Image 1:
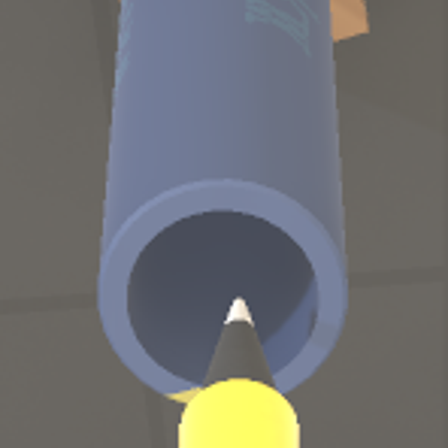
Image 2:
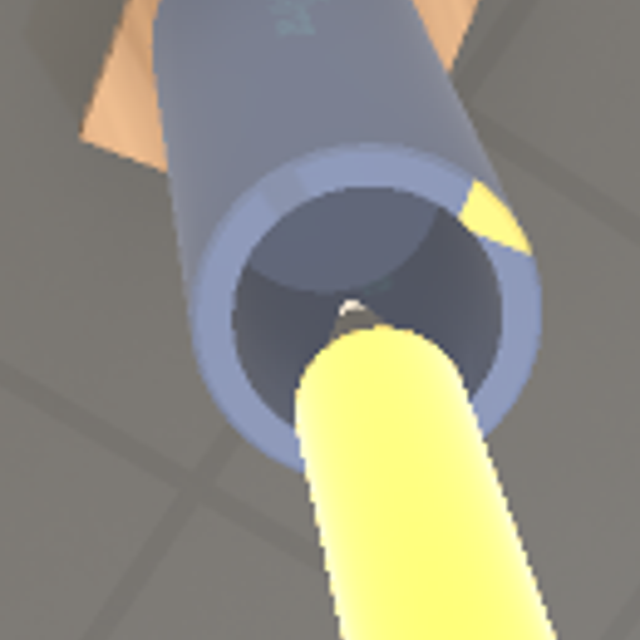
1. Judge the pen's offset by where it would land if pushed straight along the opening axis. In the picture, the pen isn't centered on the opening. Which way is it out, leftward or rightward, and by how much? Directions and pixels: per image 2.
Leftward, 0.8 mm

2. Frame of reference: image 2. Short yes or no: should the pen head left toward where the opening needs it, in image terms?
No

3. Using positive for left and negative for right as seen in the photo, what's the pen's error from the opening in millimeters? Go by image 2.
+0.8 mm

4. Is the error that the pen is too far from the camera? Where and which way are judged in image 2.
No

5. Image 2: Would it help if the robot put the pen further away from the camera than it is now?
Yes

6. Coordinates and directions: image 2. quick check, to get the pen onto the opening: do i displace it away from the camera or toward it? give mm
away from the camera, 1.2 mm
